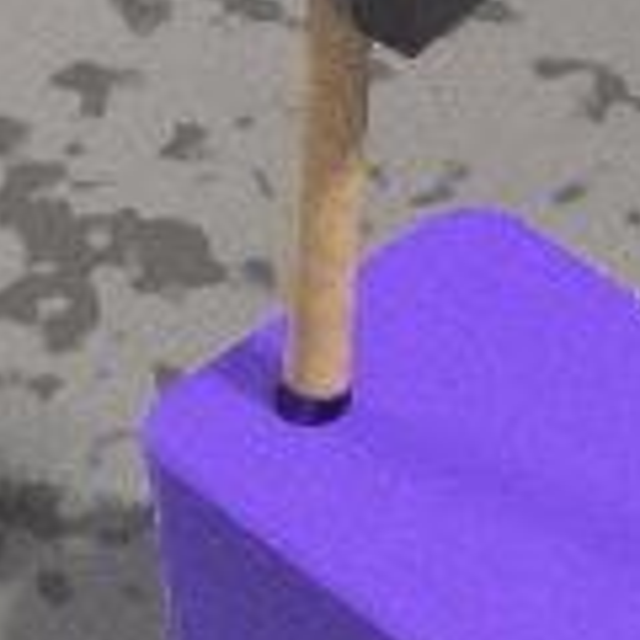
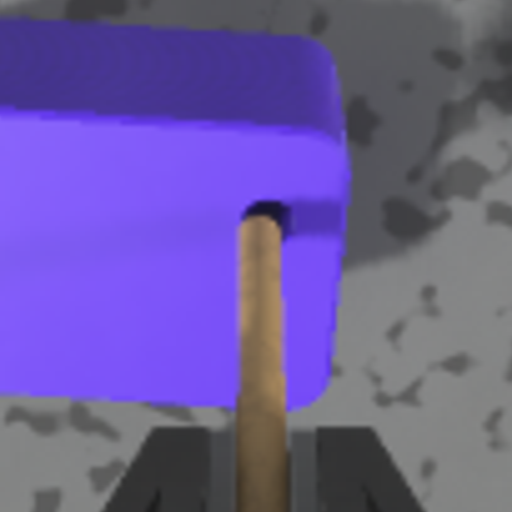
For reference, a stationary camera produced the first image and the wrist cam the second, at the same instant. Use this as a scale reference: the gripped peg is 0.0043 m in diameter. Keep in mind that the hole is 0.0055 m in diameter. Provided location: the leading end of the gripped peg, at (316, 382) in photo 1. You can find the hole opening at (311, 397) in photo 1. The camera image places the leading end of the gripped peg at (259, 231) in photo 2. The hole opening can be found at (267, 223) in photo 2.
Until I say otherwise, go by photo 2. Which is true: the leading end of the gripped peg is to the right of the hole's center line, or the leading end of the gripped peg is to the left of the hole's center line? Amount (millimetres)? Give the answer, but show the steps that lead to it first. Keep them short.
Tip at (259, 231), hole at (267, 223)
Gap along the axis ≈ 2.2 mm
Pushed straight in, it lands at (259, 221)
Its miss has a component of 8.4 px to the left
Scale that way ≈ 9.6 px/mm
Offset = 8.4 / 9.6 = 0.9 mm
So: Left, 0.9 mm
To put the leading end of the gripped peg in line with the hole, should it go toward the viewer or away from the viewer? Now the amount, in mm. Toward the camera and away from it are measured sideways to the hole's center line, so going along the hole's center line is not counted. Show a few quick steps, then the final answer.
Photo 2: tip at (259, 231), hole at (267, 223)
Photo 1: tip at (316, 382), hole at (311, 397)
Let g be the gap along the axis, d the offset away from photo 2's camera, and s the offset to the right in photo 2
s ≈ -0.9 mm
In photo 2 it looks 0.8 mm out along the axis: 0.46 g + 0.89 d + 0.01 s = 0.8
In photo 1 it looks 1.0 mm out along the axis: 0.72 g + 0.48 d + 0.51 s = 1.0
Solving: g = 2.2 mm, d = -0.2 mm
So: Away, 0.2 mm
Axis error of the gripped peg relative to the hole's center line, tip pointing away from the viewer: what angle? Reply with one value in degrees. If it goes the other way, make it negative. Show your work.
If it were straight, the gripped peg would be seen about 27° from end-on
It's seen about 37° from end-on
Its tail end leans 37 - 27 = 10° away from the viewer, so its tip points toward the viewer
So: -10
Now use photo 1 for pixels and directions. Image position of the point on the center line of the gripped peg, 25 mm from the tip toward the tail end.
(336, 68)
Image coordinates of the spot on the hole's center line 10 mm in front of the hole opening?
(301, 289)
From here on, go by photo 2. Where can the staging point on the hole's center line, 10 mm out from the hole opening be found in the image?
(268, 270)
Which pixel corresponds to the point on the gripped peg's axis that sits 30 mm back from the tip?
(261, 444)
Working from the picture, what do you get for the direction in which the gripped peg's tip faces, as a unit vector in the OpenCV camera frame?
[0.02, -0.50, 0.86]
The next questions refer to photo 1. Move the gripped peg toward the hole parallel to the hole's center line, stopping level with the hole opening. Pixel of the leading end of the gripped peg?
(318, 405)
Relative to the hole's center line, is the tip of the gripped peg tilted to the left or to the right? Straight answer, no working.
Left
